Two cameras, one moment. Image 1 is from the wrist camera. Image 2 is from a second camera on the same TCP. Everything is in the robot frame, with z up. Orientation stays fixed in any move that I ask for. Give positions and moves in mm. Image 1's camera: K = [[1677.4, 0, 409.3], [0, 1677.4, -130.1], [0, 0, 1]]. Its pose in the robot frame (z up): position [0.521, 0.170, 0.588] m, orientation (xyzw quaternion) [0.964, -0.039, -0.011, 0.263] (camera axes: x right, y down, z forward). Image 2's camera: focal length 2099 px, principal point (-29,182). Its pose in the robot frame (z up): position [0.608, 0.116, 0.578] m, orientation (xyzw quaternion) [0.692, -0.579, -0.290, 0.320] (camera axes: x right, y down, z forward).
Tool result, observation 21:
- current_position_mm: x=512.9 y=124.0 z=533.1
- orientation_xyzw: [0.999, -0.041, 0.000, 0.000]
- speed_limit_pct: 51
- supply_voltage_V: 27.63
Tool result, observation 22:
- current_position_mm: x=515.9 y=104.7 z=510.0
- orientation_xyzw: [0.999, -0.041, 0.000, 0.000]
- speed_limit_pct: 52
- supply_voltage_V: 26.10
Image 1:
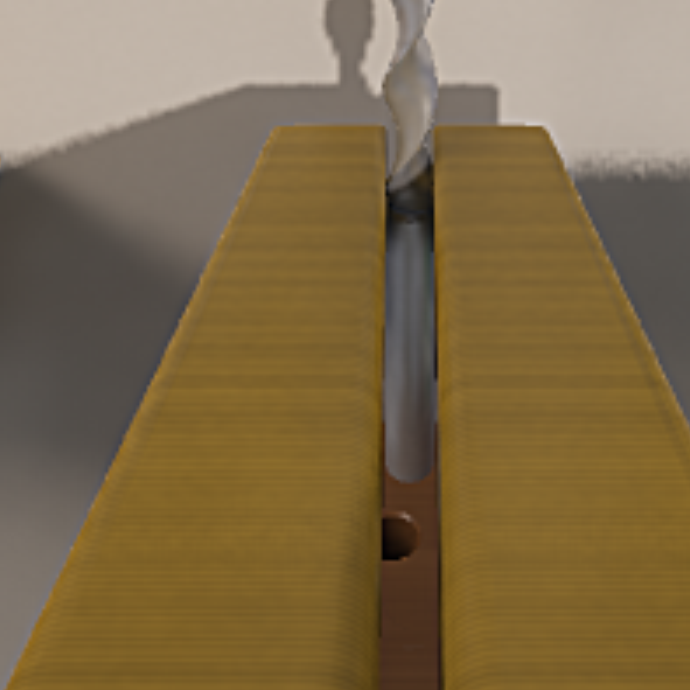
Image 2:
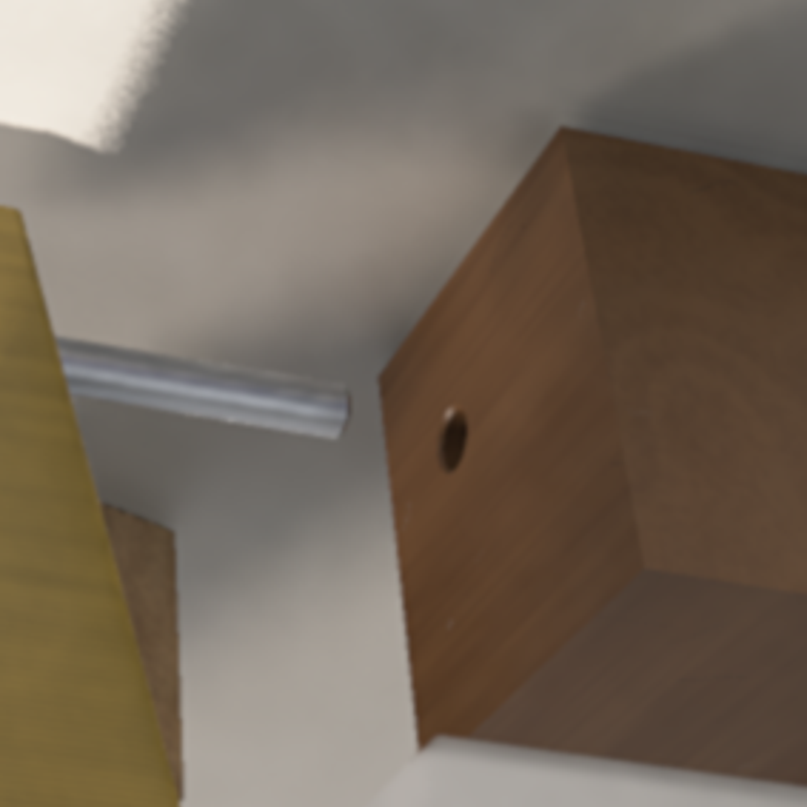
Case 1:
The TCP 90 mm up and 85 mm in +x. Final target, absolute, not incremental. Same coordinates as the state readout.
x=600.9 y=104.7 z=600.0
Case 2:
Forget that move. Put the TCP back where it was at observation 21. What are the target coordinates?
x=512.9 y=124.0 z=533.1
